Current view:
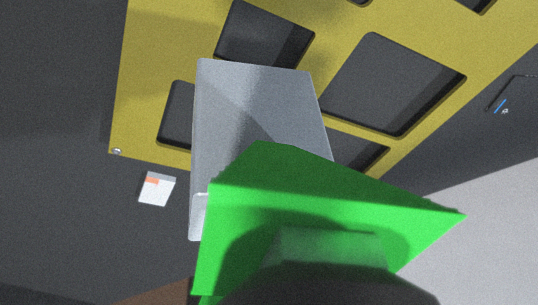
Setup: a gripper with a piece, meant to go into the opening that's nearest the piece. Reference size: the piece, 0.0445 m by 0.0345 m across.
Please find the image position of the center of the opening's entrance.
(263, 46)
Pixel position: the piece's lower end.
(248, 96)
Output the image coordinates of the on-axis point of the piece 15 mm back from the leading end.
(251, 123)
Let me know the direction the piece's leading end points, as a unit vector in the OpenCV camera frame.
[-0.11, -0.81, 0.57]
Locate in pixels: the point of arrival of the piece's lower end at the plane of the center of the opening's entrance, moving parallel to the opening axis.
(247, 38)
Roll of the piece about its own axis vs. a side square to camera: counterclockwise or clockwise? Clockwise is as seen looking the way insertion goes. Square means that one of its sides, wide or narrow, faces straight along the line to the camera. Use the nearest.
Clockwise
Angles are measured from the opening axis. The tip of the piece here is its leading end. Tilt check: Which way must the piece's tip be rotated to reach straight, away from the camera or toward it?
The tip must be rotated 6° away from the camera.
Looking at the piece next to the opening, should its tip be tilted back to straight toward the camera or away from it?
Its tip should be tilted back away from the camera.
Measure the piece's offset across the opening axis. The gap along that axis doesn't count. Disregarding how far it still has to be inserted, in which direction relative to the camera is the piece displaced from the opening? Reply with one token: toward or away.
toward
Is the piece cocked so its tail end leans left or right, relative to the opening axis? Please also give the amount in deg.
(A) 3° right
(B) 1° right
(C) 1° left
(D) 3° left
A
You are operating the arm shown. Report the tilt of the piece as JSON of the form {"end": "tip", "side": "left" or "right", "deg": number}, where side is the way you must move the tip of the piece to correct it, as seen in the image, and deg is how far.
{"end": "tip", "side": "right", "deg": 3}
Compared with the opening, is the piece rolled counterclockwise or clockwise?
Counterclockwise
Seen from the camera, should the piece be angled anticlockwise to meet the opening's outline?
No
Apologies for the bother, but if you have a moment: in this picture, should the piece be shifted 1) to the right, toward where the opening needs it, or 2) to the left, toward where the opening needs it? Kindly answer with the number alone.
1
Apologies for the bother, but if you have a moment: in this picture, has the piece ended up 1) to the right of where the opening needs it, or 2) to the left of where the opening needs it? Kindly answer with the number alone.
2
